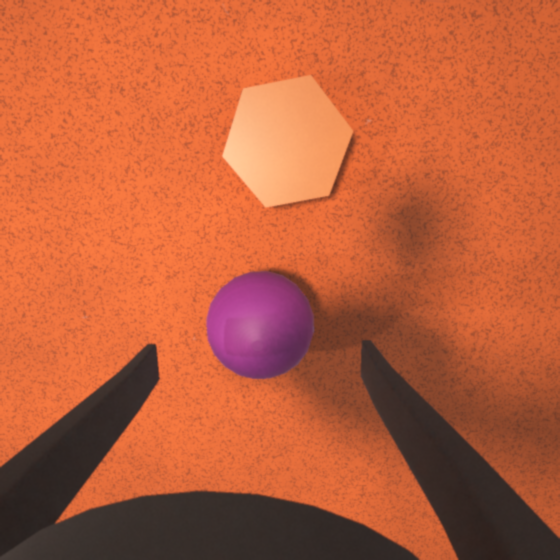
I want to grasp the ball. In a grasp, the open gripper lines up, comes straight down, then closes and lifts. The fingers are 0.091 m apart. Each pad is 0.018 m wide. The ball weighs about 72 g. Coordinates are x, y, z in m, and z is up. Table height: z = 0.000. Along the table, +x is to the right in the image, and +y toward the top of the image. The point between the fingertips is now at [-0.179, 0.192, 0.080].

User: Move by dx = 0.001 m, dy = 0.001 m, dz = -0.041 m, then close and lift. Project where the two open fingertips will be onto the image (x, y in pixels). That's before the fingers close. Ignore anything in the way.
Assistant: [182, 326] and [346, 324]

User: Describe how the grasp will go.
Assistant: It's held firmly, and lifts cleanly.
